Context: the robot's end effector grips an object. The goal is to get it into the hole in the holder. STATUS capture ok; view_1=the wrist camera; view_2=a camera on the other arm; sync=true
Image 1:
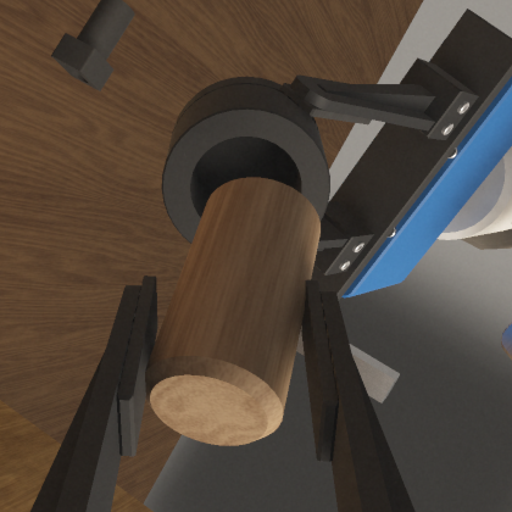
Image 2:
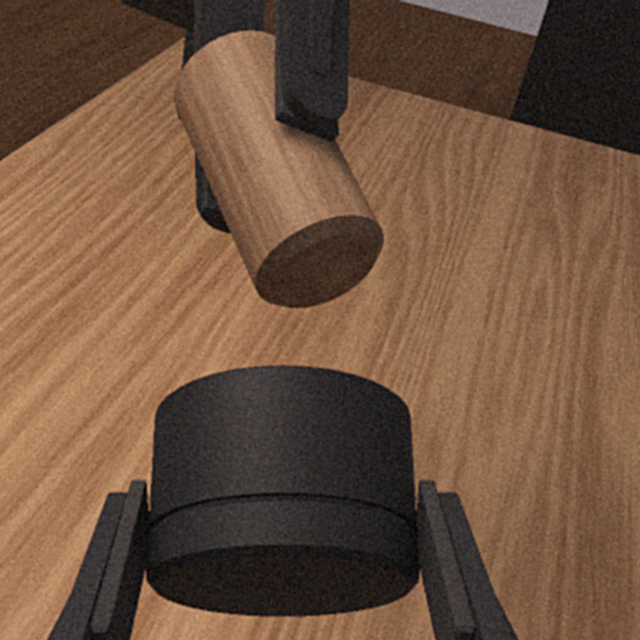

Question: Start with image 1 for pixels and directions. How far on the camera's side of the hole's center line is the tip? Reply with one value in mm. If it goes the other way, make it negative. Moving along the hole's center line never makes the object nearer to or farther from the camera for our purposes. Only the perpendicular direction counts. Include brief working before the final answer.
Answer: Image 1: tip at (264, 216), hole at (246, 189)
Image 2: tip at (324, 272), hole at (282, 421)
Let g be the gap along the axis, d the offset away from image 1's camera, and s the offset to the right in image 1
s ≈ 3.6 mm
In image 1 it looks 5.2 mm out along the axis: 0.4 g + 0.92 d - 0.02 s = 5.2
In image 2 it looks 24.2 mm out along the axis: 0.92 g + 0.22 d + 0.34 s = 24.2
Solving: g = 26.3 mm, d = -5.7 mm
So: +5.7

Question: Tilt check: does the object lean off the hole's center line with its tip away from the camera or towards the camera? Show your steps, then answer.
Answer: Tip at (264, 216)
30 mm back along its center line: (230, 335)
If it were straight, that would be at (268, 297)
The difference has a component of 43.8 px away from the camera
At about 5.14 px/mm, that's 43.8 / 5.14 = 8.5 mm
Its tail end leans asin(8.5 / 30) = 16° that way, so its tip points towards the camera
So: towards

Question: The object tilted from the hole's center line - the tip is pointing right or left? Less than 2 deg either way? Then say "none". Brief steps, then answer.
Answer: Tip at (264, 216)
30 mm back along its center line: (230, 335)
If it were straight, that would be at (268, 297)
The difference has a component of 40.3 px left
At about 6.1 px/mm, that's 40.3 / 6.1 = 6.6 mm
Its tail end leans asin(6.6 / 30) = 13° that way, so its tip points right
So: right
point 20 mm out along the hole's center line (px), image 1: (246, 228)
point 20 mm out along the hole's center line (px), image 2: (282, 307)
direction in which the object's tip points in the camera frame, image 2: [0.36, 0.85, -0.38]
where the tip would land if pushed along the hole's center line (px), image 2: (327, 422)
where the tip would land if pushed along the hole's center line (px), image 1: (261, 165)
